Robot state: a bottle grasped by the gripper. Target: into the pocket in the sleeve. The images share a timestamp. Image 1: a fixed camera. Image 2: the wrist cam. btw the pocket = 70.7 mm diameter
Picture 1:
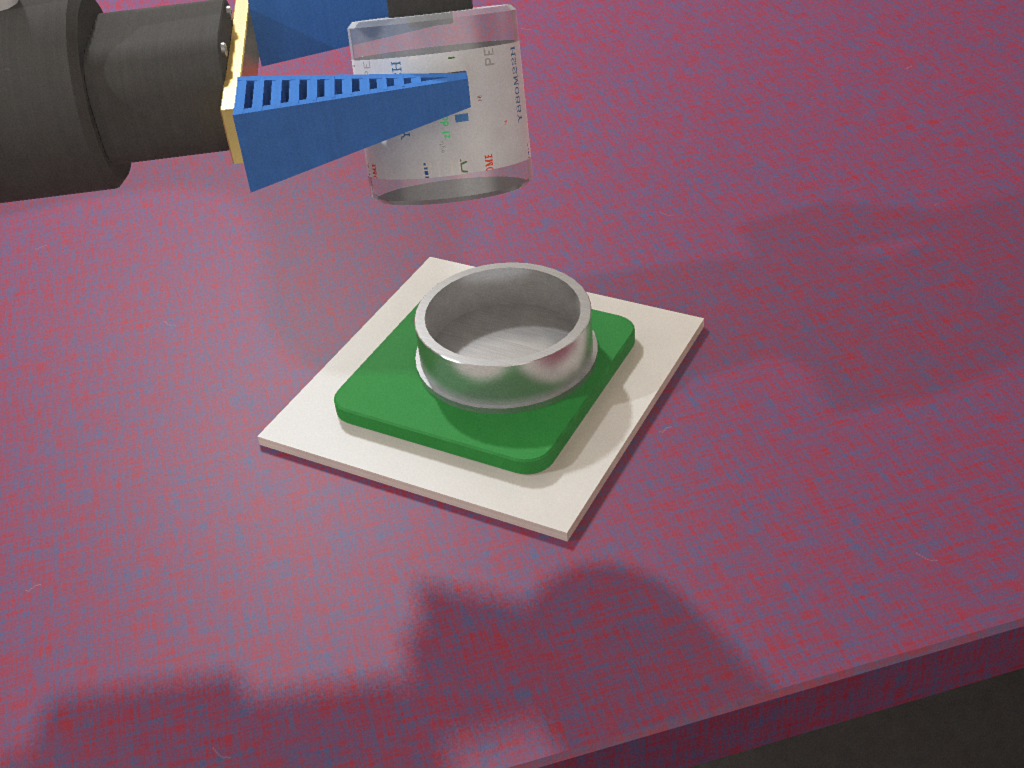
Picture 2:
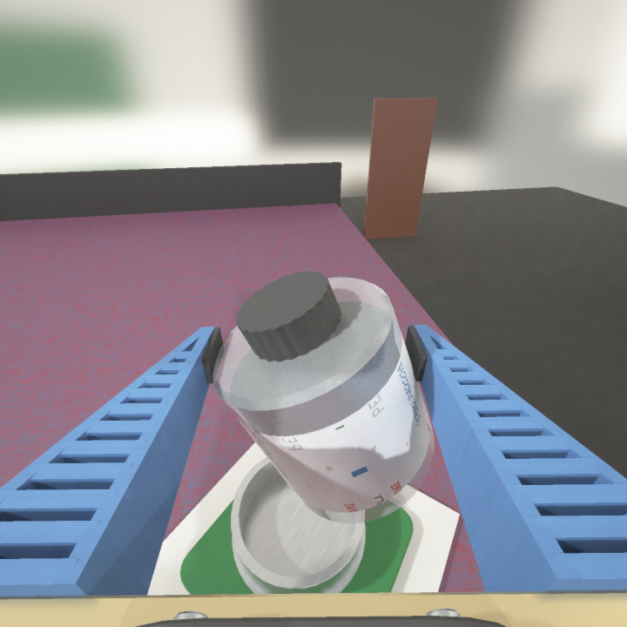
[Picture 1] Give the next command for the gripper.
Swing the bottle's tail end 21.4° to the near side, pivoting on its leading end. Shift the bottle 15.4 mm right and 29.9 mm to the far side. Then push it straight in.
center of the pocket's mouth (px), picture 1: (502, 311)
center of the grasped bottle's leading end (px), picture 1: (452, 190)
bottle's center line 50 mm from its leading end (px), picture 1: (436, 59)
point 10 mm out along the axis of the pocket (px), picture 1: (500, 293)
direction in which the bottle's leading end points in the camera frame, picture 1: [0.11, 0.95, 0.29]
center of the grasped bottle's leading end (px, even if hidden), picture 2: (358, 444)
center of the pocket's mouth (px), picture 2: (298, 506)
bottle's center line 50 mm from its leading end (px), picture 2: (315, 363)
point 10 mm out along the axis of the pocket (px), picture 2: (297, 497)
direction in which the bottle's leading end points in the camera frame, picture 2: [0.37, 0.79, 0.49]
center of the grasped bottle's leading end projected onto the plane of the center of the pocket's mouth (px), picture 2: (349, 536)
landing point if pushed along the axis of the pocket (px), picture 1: (472, 355)

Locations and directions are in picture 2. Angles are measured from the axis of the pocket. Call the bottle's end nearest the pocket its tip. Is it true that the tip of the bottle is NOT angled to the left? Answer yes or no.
yes

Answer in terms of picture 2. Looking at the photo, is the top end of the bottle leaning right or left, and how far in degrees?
Left, 21.4°
